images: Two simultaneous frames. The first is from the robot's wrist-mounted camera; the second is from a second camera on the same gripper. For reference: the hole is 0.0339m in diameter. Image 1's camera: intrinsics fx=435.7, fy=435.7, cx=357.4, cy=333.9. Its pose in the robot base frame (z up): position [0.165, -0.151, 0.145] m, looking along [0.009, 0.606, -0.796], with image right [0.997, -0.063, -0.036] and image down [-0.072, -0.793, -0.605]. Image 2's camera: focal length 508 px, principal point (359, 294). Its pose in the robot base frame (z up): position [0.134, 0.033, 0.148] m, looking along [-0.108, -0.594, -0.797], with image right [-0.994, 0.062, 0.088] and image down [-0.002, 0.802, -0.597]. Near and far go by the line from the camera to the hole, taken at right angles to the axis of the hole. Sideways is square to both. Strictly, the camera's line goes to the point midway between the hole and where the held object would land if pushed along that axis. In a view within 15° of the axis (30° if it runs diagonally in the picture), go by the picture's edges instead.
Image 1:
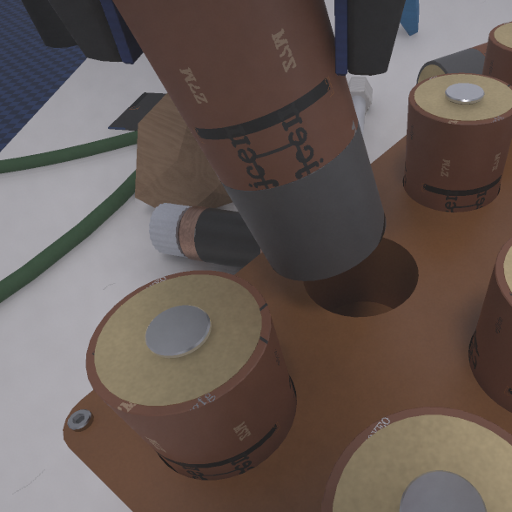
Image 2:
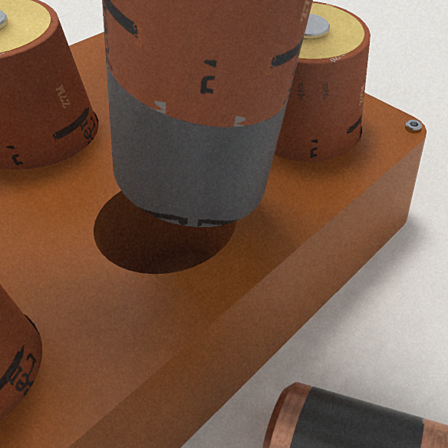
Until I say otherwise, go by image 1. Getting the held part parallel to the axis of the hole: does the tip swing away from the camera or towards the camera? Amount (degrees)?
away, 2°

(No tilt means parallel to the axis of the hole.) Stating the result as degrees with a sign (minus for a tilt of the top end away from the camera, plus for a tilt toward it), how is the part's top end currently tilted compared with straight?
-2°

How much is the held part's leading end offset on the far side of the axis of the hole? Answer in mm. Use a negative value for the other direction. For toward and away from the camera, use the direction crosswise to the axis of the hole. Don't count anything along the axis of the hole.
-1

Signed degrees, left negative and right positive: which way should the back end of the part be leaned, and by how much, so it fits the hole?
+14°

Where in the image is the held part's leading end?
(325, 236)

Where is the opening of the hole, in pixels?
(360, 272)

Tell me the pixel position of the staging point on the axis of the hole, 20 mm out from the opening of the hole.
(358, 216)

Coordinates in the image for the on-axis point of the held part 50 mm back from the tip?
(233, 21)

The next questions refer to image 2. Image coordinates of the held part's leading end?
(193, 173)

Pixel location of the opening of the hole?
(166, 221)

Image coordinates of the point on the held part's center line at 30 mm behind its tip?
(204, 51)

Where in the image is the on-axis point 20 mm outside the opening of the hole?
(147, 155)

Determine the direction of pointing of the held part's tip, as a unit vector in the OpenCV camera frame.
[-0.32, 0.56, 0.77]

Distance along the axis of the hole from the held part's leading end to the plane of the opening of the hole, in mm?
15 mm

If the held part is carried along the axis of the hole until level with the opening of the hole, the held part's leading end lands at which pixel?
(203, 220)

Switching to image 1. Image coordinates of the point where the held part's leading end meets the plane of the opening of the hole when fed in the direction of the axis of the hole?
(330, 276)

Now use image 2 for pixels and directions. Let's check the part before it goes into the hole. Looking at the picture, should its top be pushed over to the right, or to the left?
Left

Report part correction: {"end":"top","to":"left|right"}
{"end":"top","to":"left"}
